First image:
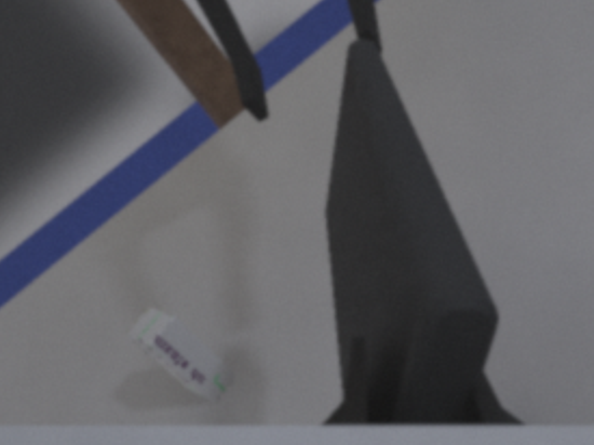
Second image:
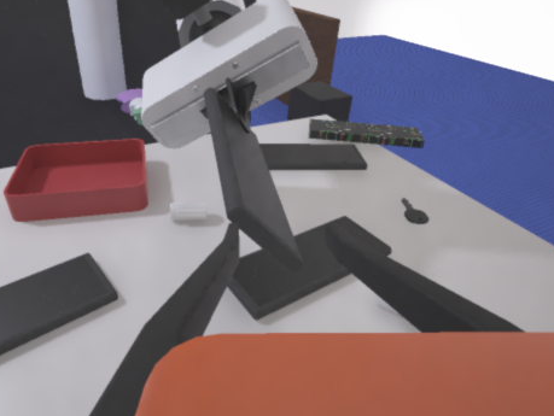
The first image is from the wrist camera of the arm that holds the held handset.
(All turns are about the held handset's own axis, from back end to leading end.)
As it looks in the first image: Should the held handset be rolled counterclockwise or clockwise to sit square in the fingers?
Counterclockwise
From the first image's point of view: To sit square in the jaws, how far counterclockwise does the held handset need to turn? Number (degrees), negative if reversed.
9
